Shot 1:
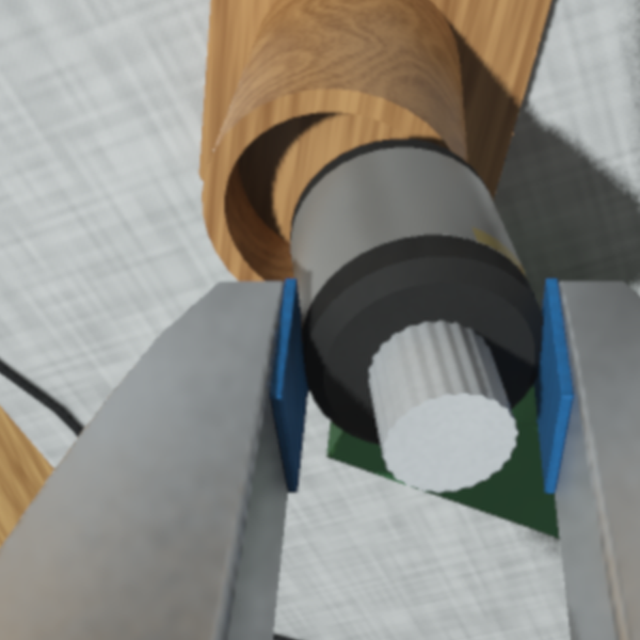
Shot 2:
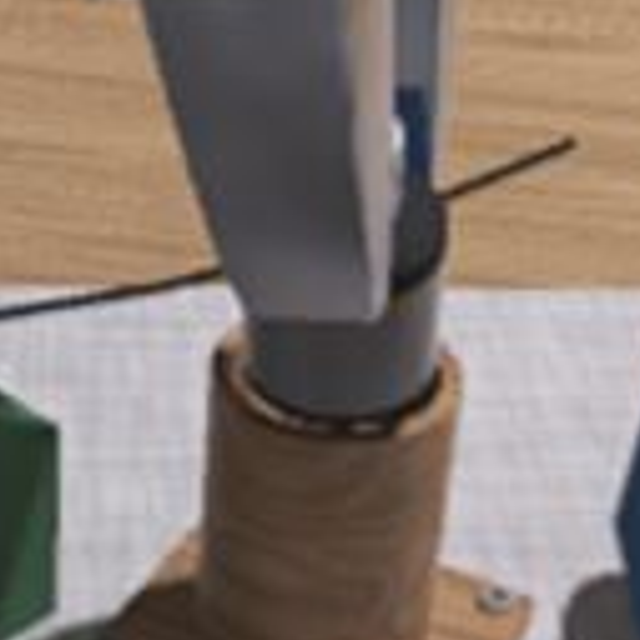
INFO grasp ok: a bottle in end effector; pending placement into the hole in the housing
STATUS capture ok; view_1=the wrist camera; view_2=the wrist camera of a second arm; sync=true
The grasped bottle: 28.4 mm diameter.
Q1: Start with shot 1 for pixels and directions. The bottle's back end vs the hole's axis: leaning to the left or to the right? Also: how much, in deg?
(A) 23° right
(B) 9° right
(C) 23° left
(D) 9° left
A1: B

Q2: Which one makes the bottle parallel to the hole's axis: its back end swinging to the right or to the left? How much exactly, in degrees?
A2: left, 9°

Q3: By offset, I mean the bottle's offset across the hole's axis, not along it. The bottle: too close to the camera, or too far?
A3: Too close
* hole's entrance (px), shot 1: [337, 216]
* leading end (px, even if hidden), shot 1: [391, 224]
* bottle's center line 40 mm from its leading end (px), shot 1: [443, 418]
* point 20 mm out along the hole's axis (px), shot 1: [326, 297]
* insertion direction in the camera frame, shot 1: [0.00, -0.62, 0.78]
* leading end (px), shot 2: [336, 373]
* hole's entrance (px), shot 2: [336, 370]
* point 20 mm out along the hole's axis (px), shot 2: [347, 258]
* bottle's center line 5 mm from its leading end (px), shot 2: [338, 348]
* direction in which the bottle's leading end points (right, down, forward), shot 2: [0.05, 0.71, 0.70]
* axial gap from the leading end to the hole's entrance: 4.8 mm
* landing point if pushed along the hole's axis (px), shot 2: [334, 399]
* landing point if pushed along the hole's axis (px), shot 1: [392, 207]
